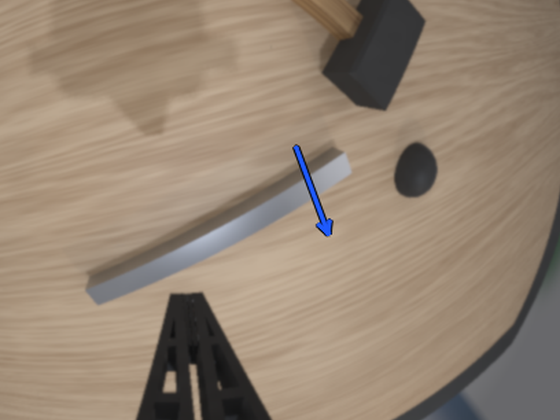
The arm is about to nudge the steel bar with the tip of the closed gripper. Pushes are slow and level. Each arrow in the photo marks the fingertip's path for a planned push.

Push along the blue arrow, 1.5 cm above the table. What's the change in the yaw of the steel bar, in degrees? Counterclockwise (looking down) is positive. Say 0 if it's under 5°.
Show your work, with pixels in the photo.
The push goes from (296, 147) to (328, 233).
In the photo, it goes mostly down.
The center of mass is at (217, 233).
The push's line passes right of the center of mass.
Pushing down, right of the center of mass, turns it clockwise.
Answer: -27
